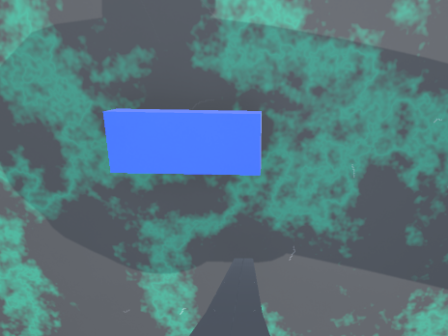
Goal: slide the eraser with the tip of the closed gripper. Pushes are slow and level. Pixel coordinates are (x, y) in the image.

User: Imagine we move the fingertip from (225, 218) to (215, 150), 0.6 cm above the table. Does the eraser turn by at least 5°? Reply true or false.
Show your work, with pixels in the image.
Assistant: In the image, it goes mostly up.
The center of mass is at (187, 141).
The push's line passes right of the center of mass.
Pushing up, right of the center of mass, turns it counterclockwise.
Answer: true
